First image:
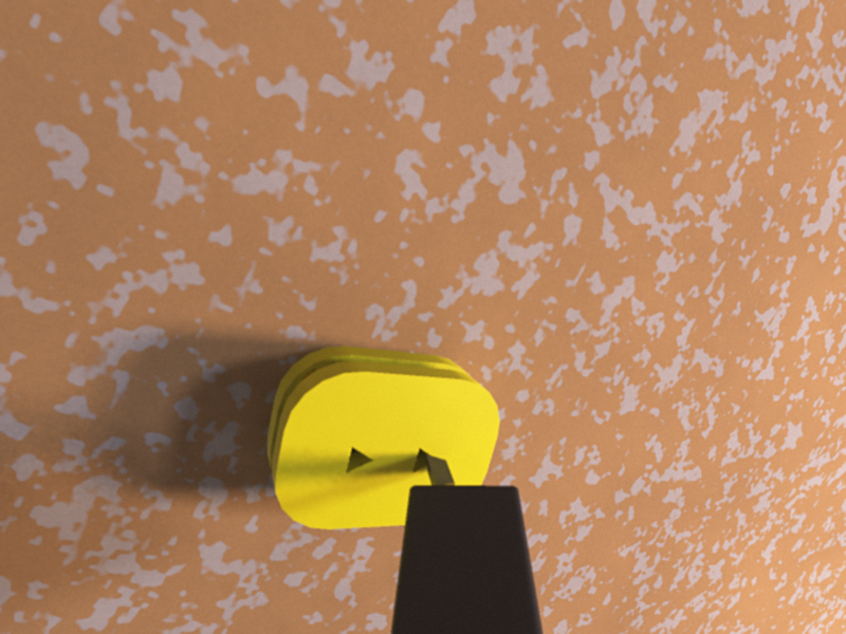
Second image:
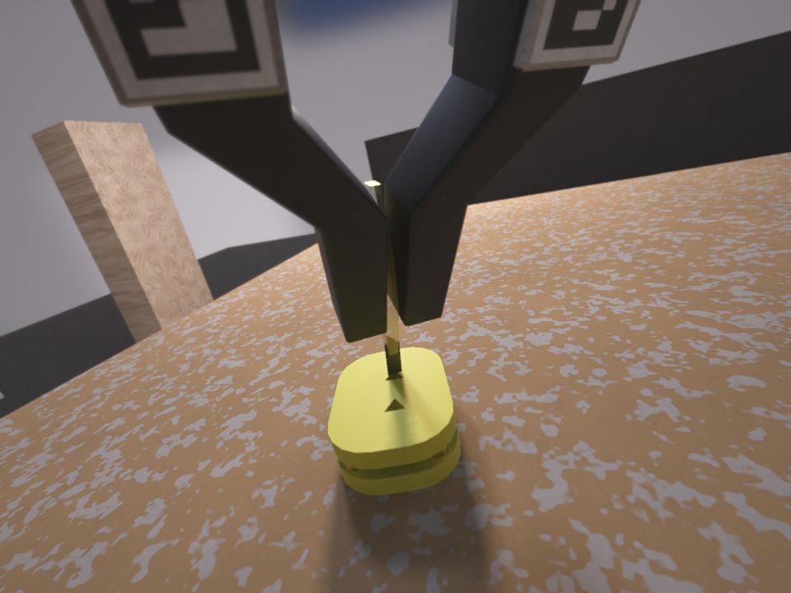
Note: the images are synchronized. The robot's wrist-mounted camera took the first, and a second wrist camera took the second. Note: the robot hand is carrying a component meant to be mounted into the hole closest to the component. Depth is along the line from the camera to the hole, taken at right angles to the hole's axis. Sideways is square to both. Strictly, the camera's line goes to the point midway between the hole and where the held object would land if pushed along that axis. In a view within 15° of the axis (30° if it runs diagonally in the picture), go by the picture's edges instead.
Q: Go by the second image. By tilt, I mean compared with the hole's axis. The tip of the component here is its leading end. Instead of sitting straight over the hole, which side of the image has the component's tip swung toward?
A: Left
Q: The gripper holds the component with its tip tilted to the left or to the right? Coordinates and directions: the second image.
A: The tip is tilted to the left.
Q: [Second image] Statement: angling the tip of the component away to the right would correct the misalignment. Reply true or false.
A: true
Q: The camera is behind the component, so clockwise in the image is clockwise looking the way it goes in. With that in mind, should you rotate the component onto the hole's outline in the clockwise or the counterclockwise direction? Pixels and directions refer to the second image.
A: Rotate it in the clockwise direction.
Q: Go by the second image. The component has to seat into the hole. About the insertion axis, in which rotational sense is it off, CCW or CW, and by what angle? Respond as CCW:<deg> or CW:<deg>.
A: CCW:19
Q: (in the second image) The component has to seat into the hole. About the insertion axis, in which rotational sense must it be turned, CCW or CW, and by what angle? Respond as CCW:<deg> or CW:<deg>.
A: CW:19
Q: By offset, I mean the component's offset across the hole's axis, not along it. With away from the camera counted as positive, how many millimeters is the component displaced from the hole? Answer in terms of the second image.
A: 1.8 mm
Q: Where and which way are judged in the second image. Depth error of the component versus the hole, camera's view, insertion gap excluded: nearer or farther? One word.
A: farther
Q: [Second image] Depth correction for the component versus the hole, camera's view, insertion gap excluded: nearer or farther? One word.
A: nearer
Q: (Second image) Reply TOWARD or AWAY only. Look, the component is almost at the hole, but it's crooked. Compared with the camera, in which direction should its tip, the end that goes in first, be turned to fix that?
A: TOWARD
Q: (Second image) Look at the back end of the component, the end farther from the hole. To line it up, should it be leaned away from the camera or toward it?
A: Away
